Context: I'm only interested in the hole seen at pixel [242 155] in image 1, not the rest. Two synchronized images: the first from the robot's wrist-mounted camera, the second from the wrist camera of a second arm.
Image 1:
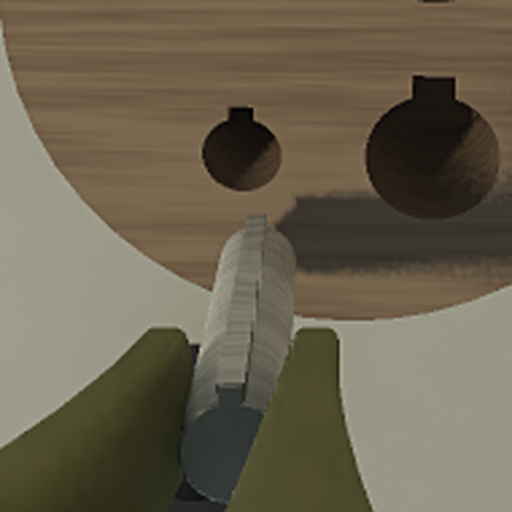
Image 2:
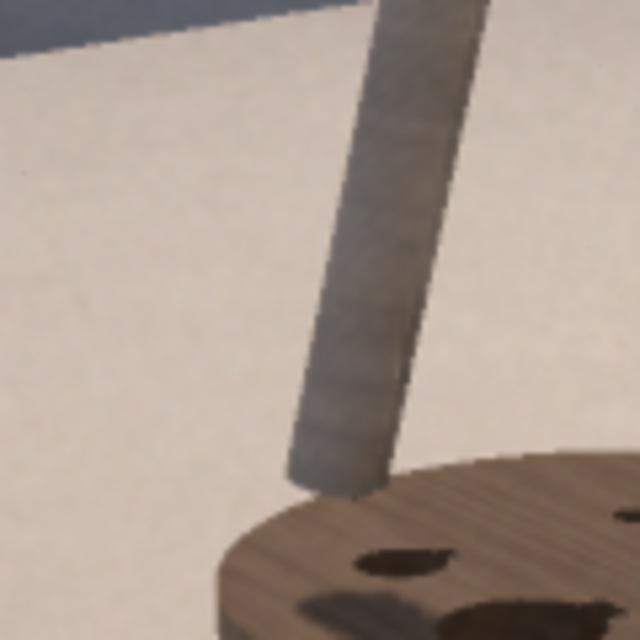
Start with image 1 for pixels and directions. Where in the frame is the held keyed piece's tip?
[258, 262]

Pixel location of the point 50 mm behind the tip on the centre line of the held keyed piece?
[240, 390]

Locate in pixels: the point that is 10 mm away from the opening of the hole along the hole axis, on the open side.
[232, 188]

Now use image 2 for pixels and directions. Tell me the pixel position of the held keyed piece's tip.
[328, 486]

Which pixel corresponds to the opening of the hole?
[401, 562]

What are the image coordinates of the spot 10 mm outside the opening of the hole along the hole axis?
[398, 466]

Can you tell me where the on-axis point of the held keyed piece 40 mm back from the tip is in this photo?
[413, 71]

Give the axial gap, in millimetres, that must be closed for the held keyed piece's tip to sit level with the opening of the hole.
10 mm

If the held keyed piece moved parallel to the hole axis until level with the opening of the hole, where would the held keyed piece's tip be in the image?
[332, 587]

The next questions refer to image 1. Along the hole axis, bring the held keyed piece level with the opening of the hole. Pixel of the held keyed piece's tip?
[266, 225]

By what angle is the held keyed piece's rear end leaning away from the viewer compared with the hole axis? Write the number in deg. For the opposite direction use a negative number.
-13

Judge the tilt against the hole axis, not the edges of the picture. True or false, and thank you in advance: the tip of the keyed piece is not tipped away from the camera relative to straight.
False

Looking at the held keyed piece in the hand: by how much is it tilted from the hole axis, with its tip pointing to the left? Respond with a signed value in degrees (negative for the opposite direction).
1

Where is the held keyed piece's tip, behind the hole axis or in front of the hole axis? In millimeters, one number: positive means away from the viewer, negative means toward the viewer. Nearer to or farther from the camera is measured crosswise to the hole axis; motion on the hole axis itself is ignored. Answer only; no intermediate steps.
8

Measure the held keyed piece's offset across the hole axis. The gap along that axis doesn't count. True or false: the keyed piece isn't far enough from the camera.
False

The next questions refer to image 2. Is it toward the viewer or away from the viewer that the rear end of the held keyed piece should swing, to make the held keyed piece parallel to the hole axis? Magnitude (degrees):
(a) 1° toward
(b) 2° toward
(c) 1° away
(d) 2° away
b

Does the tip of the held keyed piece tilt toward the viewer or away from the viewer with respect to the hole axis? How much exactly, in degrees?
toward, 2°
